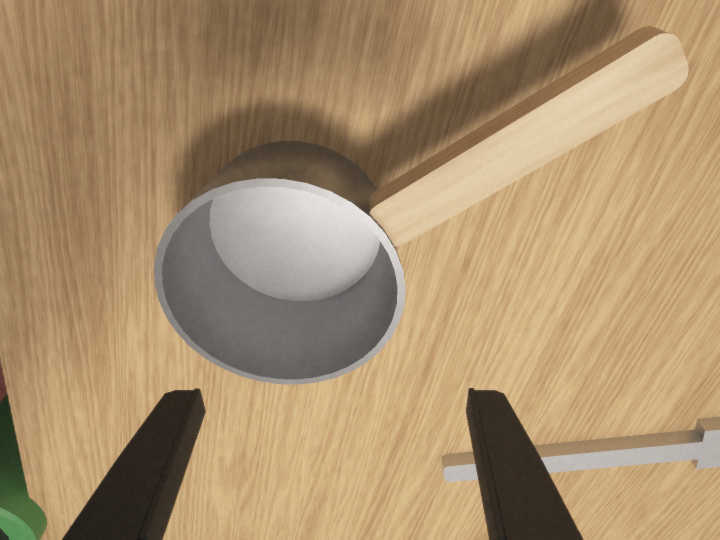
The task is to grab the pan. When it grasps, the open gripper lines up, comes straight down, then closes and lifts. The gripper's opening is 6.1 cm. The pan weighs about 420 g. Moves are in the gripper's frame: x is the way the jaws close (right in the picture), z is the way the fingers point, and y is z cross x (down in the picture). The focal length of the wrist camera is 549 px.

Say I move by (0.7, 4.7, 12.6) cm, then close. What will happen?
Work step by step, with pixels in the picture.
Open fingertips: (306, 270) and (436, 269)
Their height above the table: 4.4 cm
Way in: clear.
The fingers overlap it by 1.6 cm from their tips.
Width at the pads: 0.4 cm
Once gripped, the pads press on it about 5° from head-on.
Weight: about 420 g
Center of mass: (305, 243), 4.5 cm horizontally from the middle of where it's gripped
The pads can hold that.
Answer: It's held firmly, and lifts cleanly.

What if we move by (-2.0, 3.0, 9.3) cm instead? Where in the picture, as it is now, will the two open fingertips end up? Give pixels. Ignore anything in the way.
(228, 281) and (378, 280)

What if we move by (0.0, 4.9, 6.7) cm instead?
(271, 359) and (431, 359)
